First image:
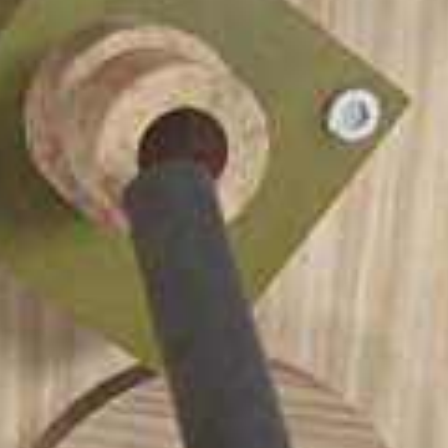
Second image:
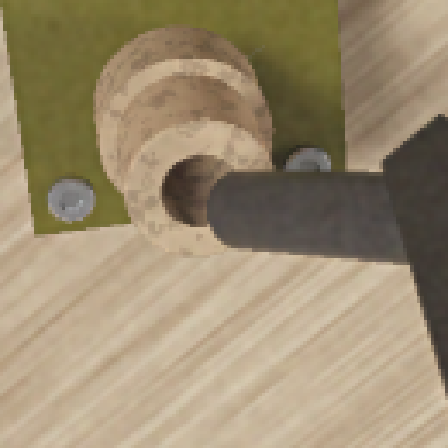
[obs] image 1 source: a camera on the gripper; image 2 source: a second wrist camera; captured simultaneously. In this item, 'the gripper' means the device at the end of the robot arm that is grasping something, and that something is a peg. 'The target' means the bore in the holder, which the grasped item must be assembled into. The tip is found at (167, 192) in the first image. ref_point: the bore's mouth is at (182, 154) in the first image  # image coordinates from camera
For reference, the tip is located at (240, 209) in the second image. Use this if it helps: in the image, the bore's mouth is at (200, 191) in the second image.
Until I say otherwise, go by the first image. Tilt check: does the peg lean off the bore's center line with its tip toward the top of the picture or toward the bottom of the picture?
Up

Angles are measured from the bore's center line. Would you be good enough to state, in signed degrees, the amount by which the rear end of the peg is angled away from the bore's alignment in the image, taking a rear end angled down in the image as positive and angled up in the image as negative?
+34°

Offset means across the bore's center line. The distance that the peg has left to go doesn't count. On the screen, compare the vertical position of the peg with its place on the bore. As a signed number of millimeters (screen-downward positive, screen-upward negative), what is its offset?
+2.9 mm

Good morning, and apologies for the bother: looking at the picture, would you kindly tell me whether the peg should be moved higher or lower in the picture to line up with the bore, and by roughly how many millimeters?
Higher, by 2.9 mm

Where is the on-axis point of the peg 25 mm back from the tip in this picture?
(223, 396)

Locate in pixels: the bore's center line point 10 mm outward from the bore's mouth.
(212, 172)

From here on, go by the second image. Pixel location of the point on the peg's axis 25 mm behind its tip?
(379, 217)

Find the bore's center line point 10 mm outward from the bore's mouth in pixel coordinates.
(211, 231)

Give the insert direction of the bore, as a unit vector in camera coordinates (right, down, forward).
[-0.06, -0.40, 0.92]

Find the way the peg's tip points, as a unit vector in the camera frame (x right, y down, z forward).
[-0.46, 0.02, 0.89]

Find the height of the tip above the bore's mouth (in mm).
4.8 mm

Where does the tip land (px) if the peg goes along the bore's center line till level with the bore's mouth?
(234, 190)

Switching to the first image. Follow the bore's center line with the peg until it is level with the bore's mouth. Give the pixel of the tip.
(154, 183)

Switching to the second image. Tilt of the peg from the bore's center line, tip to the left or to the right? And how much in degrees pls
Left, 30°

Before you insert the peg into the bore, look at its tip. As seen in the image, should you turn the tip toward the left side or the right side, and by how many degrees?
The right side, 30 degrees
